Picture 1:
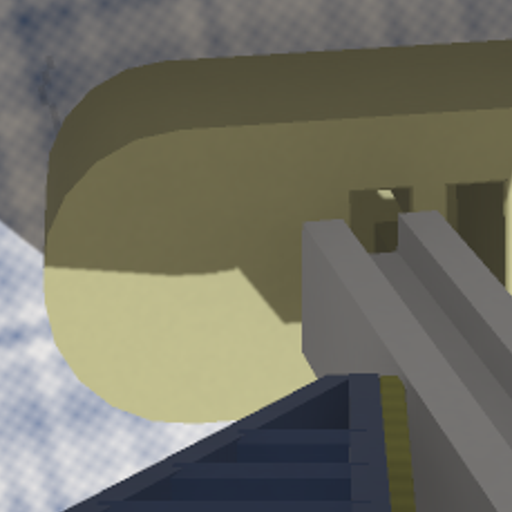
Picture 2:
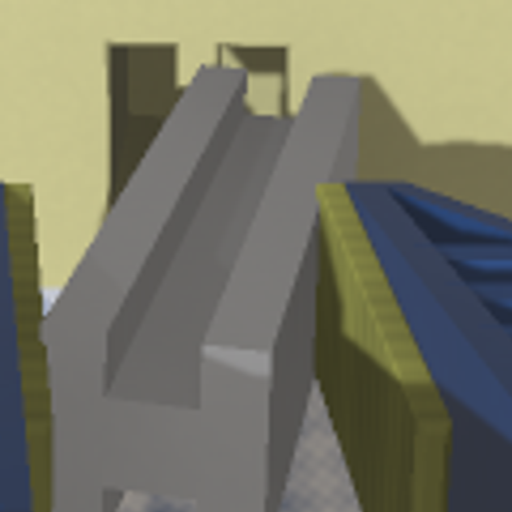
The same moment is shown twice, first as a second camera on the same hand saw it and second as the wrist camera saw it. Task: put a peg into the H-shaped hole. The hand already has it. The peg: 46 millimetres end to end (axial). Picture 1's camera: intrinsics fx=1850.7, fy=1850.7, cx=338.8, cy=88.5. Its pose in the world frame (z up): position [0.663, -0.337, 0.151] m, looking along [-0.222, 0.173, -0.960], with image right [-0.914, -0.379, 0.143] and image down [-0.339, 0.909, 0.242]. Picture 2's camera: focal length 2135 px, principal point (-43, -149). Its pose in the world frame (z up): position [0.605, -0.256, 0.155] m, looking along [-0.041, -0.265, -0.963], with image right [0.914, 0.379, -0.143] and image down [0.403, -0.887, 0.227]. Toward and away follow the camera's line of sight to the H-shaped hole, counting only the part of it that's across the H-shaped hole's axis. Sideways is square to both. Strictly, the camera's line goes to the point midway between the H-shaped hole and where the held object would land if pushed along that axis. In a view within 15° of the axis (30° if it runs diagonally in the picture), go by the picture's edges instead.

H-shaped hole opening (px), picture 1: (430, 261)
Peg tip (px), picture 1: (369, 280)
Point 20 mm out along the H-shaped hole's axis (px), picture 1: (489, 363)
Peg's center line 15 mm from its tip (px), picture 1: (432, 370)
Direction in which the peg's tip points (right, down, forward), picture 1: [-0.26, -0.30, 0.92]
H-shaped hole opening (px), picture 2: (198, 130)
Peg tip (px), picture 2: (277, 148)
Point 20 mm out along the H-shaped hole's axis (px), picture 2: (185, 254)
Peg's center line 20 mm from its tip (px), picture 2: (233, 253)
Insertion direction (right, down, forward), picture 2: [0.14, -0.23, 0.96]
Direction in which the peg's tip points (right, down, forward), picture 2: [0.26, -0.16, 0.95]
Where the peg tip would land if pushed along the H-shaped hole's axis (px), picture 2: (277, 131)
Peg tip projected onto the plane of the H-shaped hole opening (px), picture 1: (362, 267)

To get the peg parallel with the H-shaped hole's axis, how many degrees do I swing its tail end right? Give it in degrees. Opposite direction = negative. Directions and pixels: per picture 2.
+7

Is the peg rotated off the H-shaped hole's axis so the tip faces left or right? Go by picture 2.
Right

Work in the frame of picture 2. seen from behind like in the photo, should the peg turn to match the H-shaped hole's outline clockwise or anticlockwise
anticlockwise

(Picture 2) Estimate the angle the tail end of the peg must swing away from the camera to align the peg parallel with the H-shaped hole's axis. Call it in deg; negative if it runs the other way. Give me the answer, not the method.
+4

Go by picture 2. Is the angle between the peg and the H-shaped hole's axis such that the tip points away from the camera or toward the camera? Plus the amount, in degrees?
Away, 4°

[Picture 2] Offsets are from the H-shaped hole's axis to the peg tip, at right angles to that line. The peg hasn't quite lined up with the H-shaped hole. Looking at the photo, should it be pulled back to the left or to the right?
It should be pulled back to the left.

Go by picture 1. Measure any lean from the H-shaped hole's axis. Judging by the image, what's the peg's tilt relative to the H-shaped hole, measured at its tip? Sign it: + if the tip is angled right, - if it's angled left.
-5°

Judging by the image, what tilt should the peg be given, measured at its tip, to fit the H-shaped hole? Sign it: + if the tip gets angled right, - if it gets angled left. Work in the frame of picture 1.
5°

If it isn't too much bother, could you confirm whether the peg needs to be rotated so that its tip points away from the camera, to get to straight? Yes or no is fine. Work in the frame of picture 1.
Yes

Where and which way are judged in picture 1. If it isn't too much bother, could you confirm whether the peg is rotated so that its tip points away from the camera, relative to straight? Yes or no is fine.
No
